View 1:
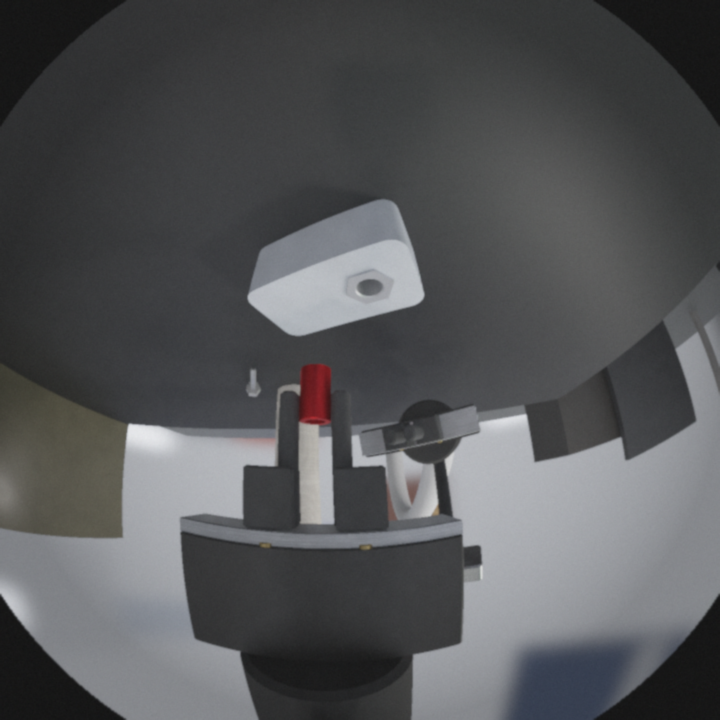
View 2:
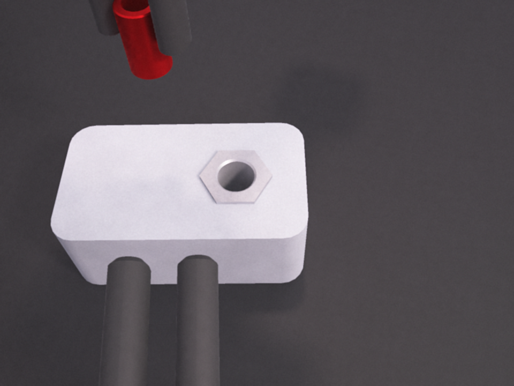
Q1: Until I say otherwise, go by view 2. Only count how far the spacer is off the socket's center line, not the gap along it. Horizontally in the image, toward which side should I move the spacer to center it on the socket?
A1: The right.
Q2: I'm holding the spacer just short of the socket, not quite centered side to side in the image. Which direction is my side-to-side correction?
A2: Rightward.
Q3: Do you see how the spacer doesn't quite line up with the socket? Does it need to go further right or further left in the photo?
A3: It needs to go further right.
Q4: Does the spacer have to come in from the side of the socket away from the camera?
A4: Yes
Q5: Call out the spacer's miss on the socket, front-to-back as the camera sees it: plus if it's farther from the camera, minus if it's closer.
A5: +14.4 mm
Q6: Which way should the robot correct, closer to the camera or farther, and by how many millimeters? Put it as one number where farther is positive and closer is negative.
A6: -14.4 mm
